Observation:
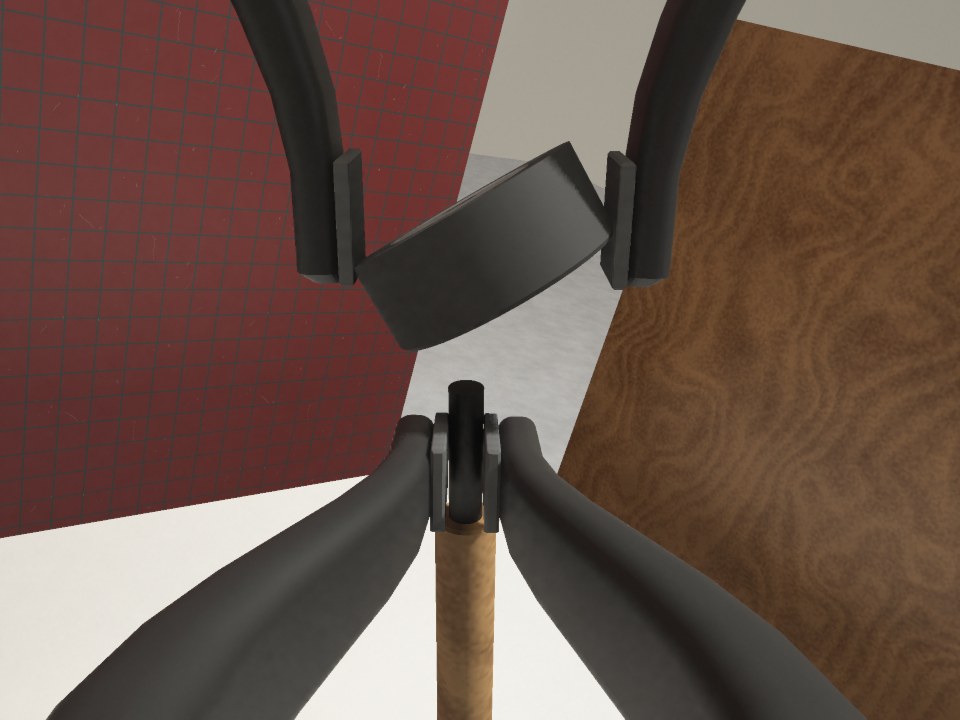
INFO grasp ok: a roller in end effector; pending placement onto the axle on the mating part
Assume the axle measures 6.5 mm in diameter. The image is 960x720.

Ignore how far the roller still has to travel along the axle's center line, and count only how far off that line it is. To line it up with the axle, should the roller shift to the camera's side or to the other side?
the other side
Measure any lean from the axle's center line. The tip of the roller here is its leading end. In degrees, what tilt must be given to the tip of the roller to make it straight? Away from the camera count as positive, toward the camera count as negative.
+9°
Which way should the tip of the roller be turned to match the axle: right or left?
Left
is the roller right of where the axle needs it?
yes
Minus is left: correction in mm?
-7 mm
